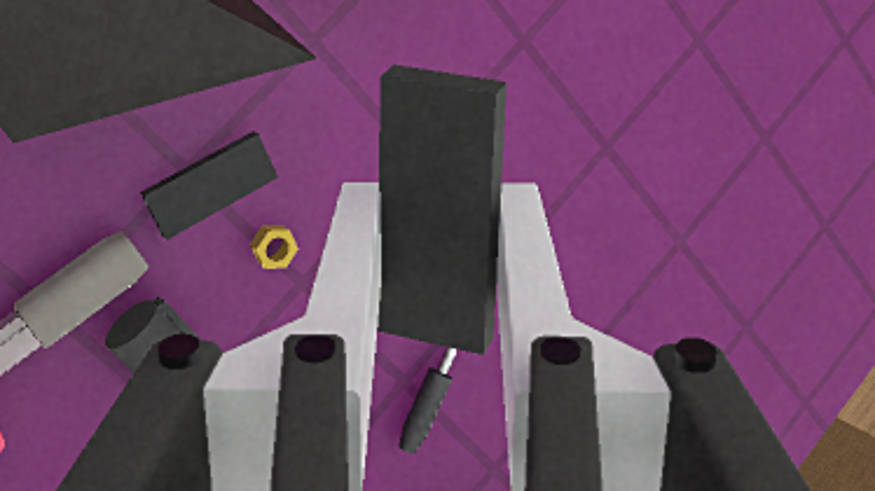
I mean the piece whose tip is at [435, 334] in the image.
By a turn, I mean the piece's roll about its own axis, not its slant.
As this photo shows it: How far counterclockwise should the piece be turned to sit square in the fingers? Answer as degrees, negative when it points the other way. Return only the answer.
+19
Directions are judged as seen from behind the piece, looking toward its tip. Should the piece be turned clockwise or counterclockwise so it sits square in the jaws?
counterclockwise
